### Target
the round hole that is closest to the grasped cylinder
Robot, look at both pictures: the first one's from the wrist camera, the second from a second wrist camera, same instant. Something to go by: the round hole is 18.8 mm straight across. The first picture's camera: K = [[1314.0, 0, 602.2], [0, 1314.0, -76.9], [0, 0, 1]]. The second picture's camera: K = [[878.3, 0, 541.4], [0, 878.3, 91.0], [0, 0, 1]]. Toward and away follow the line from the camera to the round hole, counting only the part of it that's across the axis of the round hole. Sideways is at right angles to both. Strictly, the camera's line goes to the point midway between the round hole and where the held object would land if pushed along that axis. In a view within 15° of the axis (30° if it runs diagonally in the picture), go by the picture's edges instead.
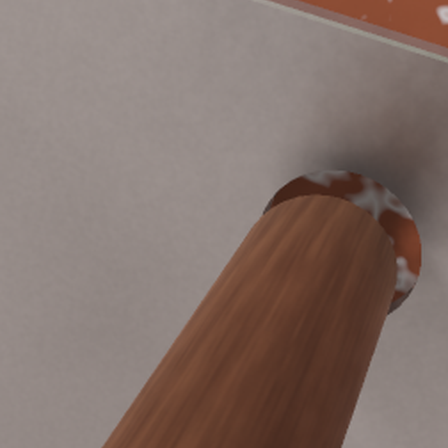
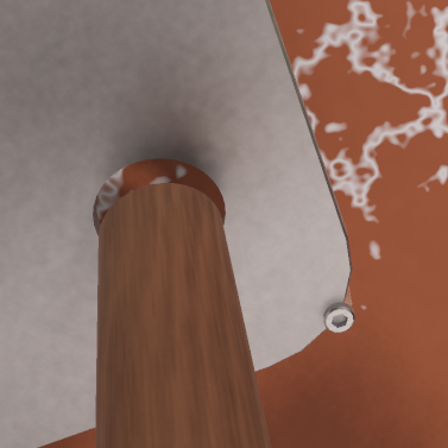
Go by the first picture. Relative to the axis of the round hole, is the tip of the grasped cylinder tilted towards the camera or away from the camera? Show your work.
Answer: If it were straight, the grasped cylinder would be seen about 32° from end-on
It's seen about 25° from end-on
Its rear end leans 32 - 25 = 7° towards the camera, so its tip points away from the camera
Answer: Away

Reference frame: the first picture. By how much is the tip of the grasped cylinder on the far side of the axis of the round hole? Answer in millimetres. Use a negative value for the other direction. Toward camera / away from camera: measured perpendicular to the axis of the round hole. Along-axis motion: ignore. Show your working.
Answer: The first picture: tip at (318, 270), round hole at (339, 248)
The second picture: tip at (162, 233), round hole at (160, 214)
Let g be the gap along the axis, d the offset away from the first picture's camera, and s the offset to the right in the first picture
s ≈ -0.6 mm
In the first picture it looks 3.0 mm out along the axis: 0.52 g + 0.85 d = 3.0
In the second picture it looks 0.8 mm across the axis (right is positive): -0.97 d + 0.23 s = 0.8
Solving: g = 7.3 mm, d = -1.0 mm
Answer: -1.0
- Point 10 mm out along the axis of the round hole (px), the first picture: (310, 292)
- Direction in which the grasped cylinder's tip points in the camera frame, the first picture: [-0.02, -0.13, 0.99]
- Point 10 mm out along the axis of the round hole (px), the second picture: (153, 246)
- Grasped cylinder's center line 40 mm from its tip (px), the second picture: (181, 423)
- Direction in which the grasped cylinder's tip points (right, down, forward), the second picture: [-0.41, -0.38, 0.83]
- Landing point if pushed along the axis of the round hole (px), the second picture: (167, 210)
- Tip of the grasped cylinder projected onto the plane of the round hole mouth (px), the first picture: (339, 239)
